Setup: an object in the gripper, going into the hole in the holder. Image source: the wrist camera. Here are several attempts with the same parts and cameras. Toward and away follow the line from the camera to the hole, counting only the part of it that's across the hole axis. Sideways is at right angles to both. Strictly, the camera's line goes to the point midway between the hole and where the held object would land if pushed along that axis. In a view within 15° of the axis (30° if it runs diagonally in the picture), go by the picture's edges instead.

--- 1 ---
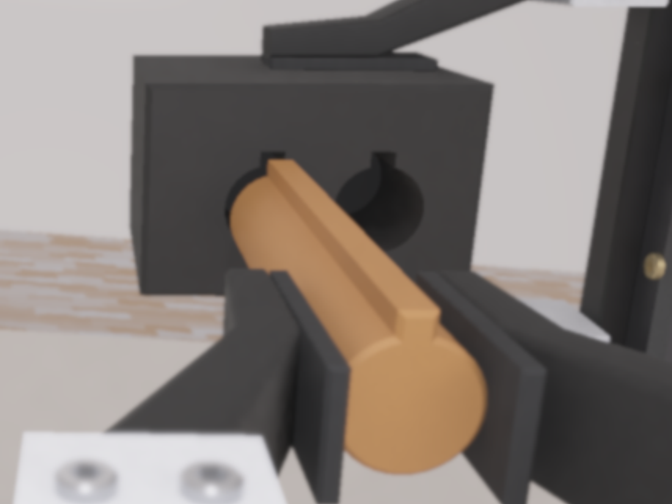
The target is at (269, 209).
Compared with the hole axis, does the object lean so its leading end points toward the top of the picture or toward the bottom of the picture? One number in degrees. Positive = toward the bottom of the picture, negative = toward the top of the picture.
0
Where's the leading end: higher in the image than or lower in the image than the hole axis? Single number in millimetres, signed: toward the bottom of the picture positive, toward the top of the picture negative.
-0.1

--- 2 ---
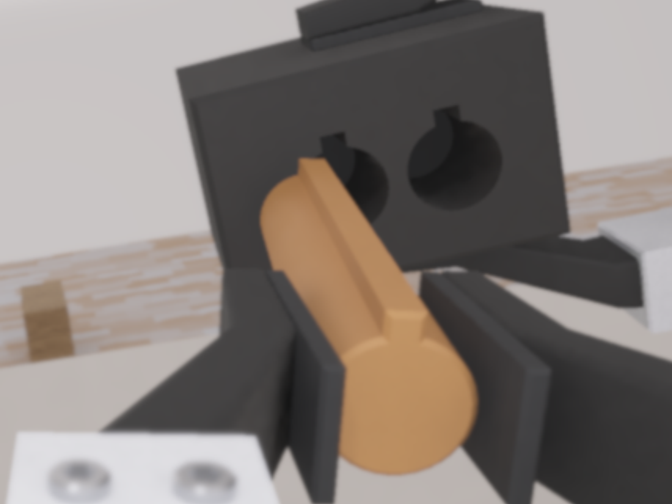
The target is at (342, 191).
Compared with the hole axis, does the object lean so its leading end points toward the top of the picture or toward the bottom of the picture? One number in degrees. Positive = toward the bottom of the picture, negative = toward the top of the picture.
-1
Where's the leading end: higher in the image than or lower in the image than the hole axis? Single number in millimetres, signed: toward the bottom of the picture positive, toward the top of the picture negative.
3.3

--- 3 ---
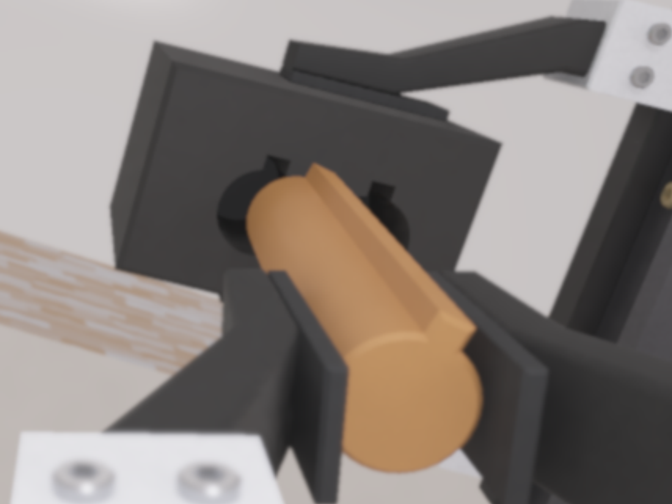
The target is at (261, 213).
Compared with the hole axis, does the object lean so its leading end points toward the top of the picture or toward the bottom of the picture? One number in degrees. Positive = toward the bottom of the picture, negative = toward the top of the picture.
0
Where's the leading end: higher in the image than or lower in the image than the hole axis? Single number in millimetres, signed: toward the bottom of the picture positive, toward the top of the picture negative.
-0.5

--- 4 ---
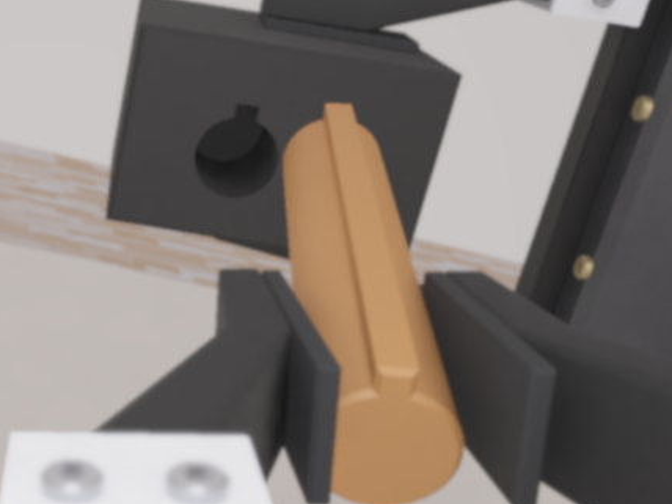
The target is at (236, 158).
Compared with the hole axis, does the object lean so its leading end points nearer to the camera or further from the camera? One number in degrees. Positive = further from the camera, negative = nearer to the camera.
-5

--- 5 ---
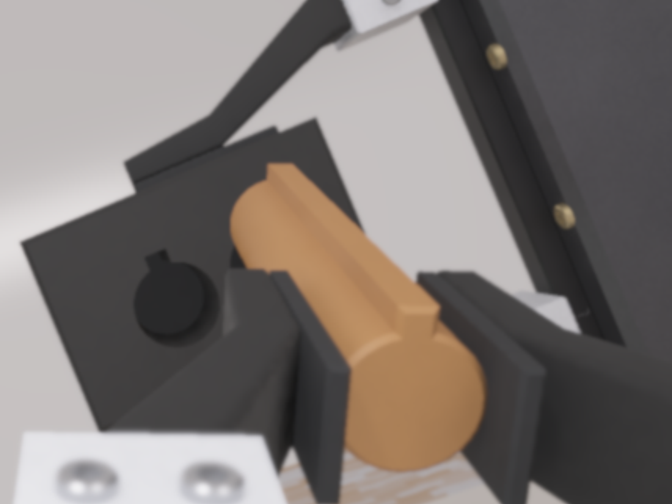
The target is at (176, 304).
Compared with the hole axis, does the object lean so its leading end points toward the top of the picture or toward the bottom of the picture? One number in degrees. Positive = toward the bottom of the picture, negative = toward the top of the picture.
-15
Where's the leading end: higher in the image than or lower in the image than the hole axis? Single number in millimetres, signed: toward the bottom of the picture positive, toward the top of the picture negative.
-15.0

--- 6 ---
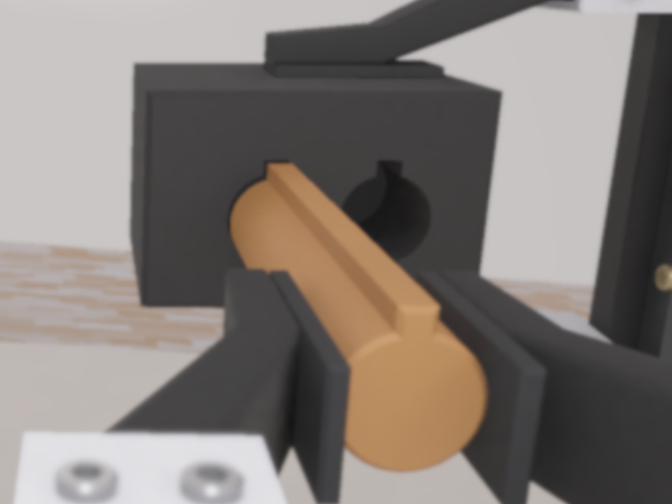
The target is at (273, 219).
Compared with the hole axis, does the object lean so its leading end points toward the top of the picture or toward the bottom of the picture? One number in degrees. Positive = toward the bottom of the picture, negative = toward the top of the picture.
0
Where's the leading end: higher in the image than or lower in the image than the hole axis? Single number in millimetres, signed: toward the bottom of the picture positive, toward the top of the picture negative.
0.0

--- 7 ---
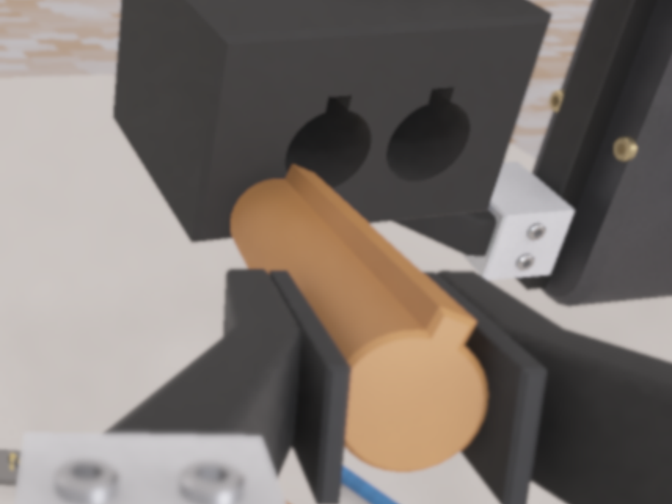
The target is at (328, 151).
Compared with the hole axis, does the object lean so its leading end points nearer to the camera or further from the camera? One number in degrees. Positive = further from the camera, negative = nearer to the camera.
24
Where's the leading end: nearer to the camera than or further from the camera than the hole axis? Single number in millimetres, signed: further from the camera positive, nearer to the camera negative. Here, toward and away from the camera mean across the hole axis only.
0.6

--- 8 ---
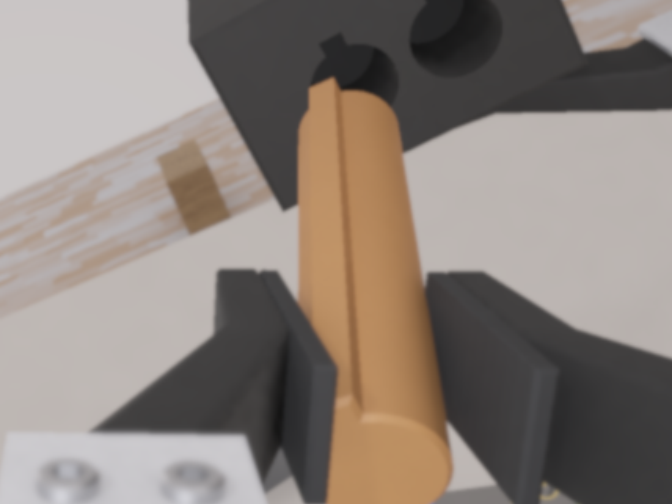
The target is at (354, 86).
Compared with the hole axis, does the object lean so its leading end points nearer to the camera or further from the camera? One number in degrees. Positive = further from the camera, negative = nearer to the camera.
-6
